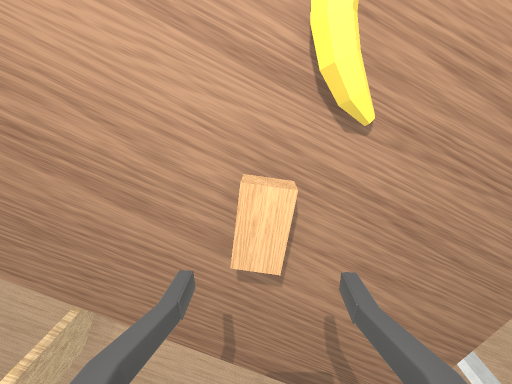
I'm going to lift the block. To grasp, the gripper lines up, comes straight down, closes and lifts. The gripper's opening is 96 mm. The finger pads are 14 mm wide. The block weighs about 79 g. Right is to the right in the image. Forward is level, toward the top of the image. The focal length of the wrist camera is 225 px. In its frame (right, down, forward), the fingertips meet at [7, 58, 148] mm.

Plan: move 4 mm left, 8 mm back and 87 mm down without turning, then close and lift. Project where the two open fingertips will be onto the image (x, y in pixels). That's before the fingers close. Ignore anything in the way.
[216, 226] and [308, 227]

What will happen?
It's held firmly, and lifts cleanly.
